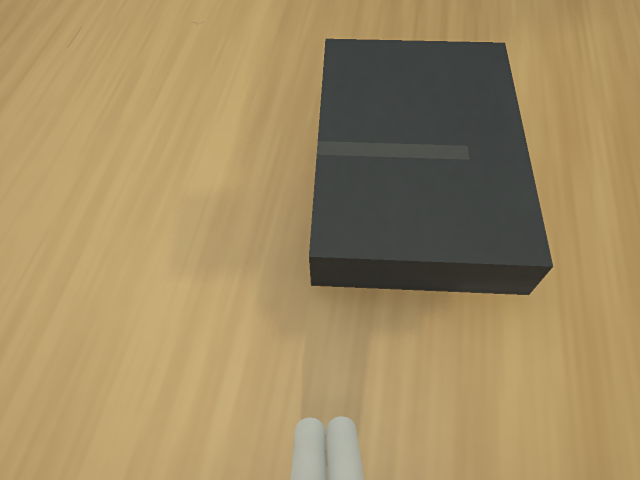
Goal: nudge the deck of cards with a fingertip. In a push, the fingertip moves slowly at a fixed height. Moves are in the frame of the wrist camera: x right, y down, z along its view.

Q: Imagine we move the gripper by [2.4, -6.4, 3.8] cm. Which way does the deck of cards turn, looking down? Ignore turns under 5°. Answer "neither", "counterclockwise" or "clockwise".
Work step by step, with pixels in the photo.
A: The push goes from [326, 460] to [410, 178].
In the photo, it goes mostly up.
The center of mass is at [416, 153].
The push's line passes through the center of mass.
Pushing up, through the center of mass, slides it with almost no turn.
Answer: neither

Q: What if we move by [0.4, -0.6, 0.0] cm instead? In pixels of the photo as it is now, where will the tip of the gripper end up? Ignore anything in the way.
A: [346, 431]

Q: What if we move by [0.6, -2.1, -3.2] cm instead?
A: [371, 418]

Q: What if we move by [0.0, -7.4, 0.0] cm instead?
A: [326, 104]
